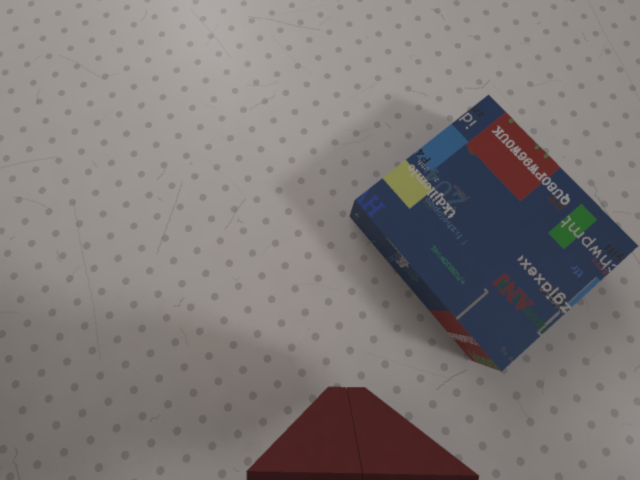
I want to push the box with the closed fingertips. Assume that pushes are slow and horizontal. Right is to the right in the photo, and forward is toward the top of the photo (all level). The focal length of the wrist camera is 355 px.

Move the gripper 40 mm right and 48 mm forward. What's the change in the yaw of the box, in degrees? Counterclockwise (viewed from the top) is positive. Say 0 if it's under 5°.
0

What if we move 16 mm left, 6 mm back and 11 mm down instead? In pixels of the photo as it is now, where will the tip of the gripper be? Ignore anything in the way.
(302, 412)

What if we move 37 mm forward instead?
(344, 297)
